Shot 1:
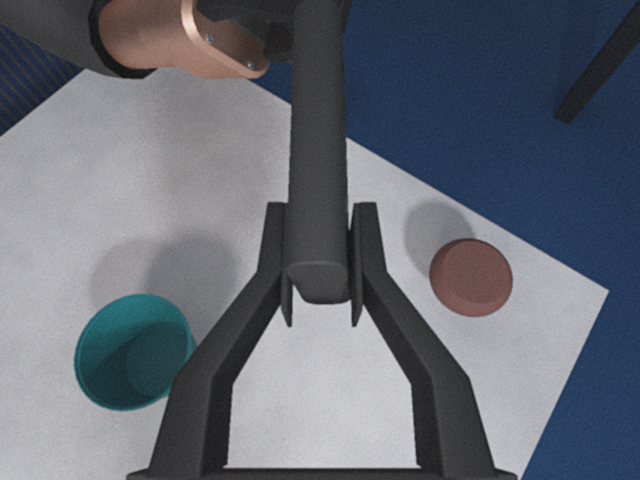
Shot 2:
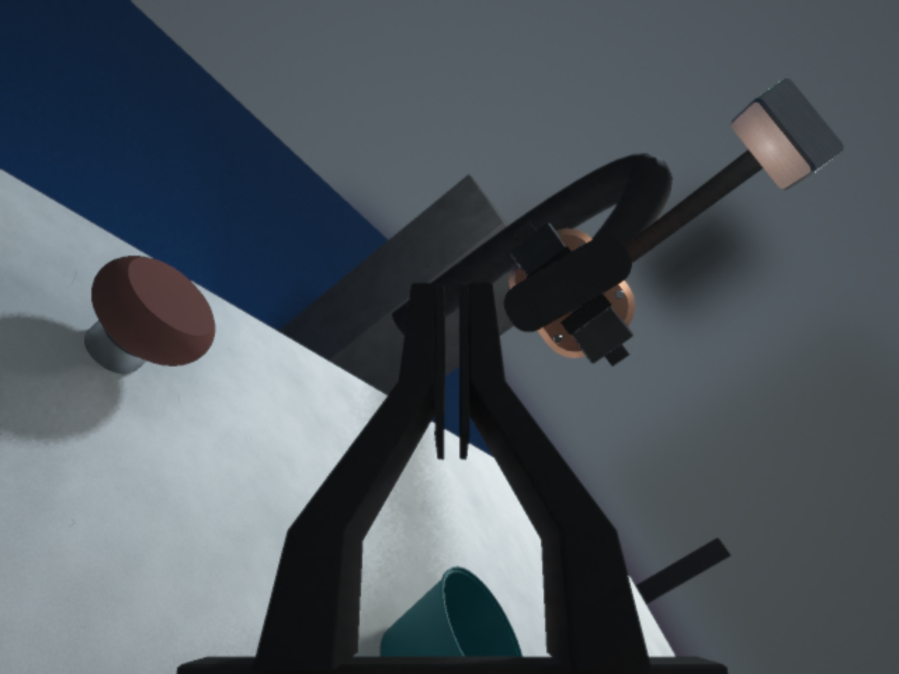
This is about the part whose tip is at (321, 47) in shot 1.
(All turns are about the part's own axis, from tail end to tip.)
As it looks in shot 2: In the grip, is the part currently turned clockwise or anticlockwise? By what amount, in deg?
Clockwise, 6°
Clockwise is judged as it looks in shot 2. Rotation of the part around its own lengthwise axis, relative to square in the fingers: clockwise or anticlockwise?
Clockwise
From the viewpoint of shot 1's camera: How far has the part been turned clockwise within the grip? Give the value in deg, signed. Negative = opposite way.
-6
